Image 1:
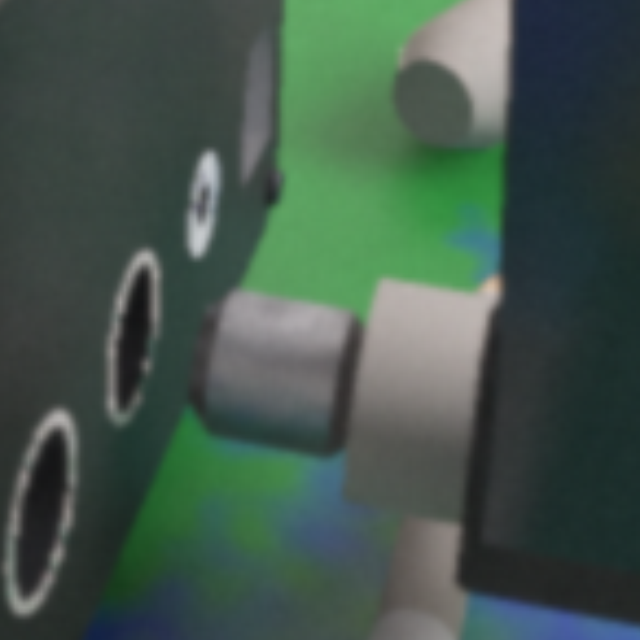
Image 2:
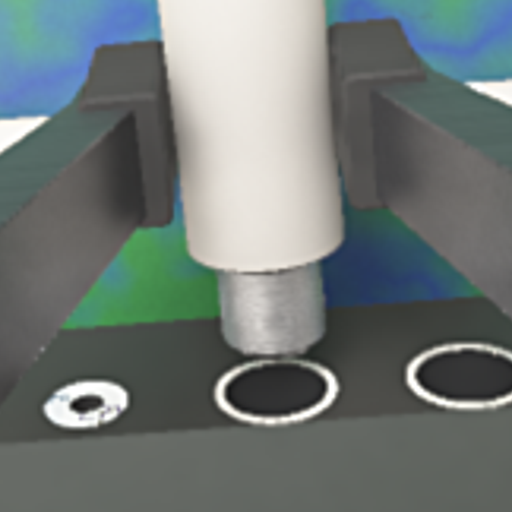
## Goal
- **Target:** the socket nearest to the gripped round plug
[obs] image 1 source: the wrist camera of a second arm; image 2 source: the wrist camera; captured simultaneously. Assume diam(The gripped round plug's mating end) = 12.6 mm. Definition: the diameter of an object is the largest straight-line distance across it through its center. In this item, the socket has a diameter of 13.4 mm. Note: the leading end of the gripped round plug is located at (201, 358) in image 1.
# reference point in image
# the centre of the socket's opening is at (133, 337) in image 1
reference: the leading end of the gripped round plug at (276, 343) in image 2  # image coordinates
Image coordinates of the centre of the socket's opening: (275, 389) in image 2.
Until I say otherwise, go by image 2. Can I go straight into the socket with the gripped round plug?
No. Swing the gripped round plug's back end 2 degrees toward the viewer, pivoting on its tip. Move the gripped round plug 1 mm to the left and 1 mm toward the viewer. Then guide it straight in.
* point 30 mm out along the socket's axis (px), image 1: (485, 394)
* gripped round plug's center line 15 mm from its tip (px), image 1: (376, 391)
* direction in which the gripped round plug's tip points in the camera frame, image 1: [-0.96, -0.15, 0.23]
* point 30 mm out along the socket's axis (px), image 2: (255, 168)
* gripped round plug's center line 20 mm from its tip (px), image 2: (260, 193)
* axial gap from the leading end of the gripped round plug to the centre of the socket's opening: 6 mm
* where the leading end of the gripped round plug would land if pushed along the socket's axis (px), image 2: (279, 386)
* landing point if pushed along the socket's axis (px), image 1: (132, 346)
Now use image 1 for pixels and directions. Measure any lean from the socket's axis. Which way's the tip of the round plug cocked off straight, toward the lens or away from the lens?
Toward
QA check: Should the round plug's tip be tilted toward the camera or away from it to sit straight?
The tip should be tilted 2° away from the camera.
